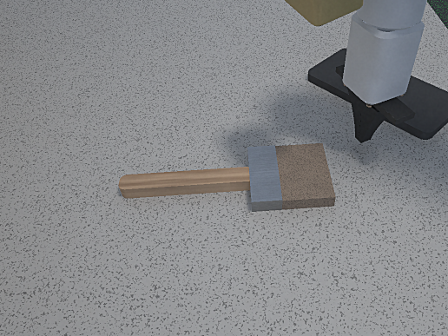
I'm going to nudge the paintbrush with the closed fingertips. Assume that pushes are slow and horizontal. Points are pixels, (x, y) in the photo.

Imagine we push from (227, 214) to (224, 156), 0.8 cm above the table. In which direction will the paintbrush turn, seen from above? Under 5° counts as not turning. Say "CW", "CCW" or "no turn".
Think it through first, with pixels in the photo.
In the photo, it goes mostly up.
The center of mass is at (254, 177).
The push's line passes left of the center of mass.
Pushing up, left of the center of mass, turns it clockwise.
Answer: CW
